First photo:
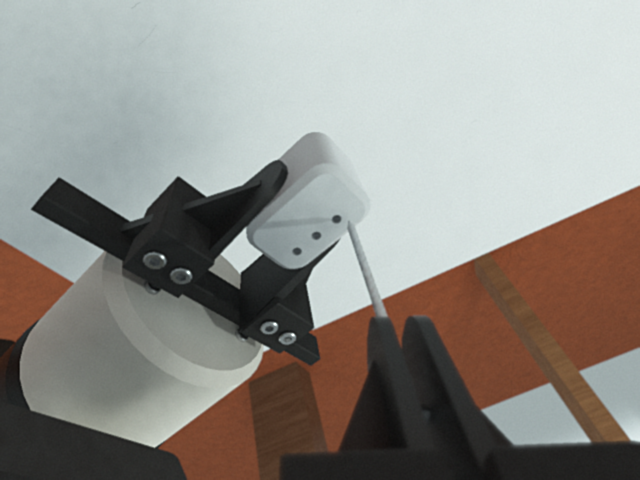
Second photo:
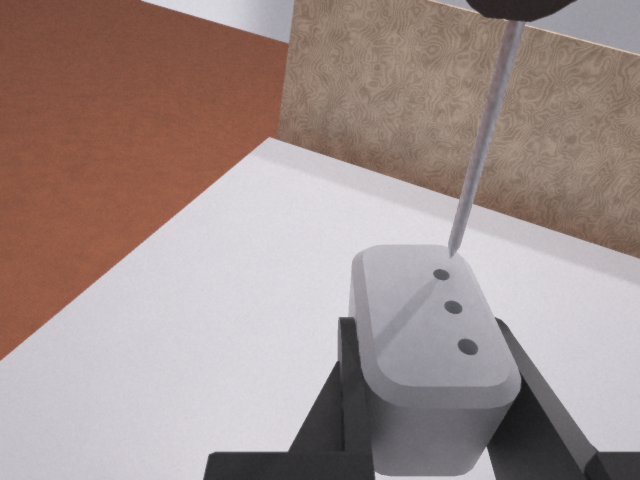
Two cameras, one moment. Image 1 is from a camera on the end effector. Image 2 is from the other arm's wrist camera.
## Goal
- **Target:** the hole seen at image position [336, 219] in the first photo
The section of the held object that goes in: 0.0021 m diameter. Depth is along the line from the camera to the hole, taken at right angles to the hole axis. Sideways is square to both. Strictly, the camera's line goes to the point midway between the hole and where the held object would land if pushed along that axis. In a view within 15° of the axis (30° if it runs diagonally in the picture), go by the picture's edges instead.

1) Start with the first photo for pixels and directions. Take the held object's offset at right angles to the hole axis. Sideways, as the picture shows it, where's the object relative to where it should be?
Too far right

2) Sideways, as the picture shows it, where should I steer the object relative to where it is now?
Further left
